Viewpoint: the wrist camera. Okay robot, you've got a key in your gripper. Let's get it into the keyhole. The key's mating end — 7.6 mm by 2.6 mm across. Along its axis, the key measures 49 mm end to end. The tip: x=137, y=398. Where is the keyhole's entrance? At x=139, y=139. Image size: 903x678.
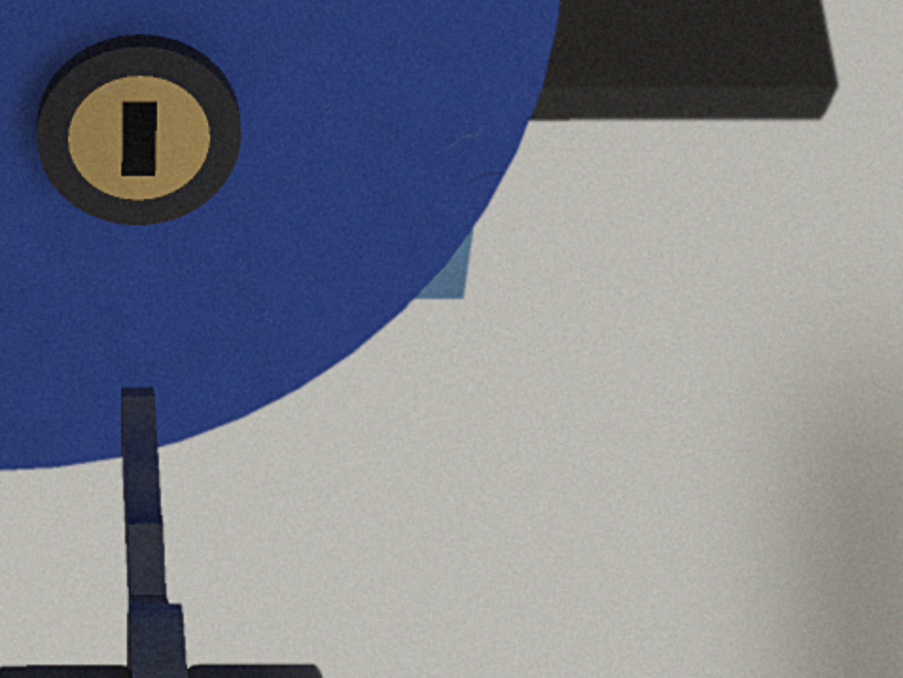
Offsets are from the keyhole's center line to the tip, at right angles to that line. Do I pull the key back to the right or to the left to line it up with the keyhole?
right
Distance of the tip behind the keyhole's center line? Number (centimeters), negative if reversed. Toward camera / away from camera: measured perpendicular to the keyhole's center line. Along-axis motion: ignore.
-0.07
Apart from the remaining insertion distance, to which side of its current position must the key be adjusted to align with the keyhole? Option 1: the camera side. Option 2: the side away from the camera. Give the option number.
2
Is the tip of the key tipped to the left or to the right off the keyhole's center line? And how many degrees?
1 degree left
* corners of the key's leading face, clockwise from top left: x=121, y=387, x=153, y=386, x=152, y=408, x=120, y=409
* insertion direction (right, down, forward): [-0.01, -0.68, 0.73]
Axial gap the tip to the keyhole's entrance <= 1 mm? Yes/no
no
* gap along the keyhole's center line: 4.11 cm
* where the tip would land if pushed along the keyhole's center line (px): x=127, y=133
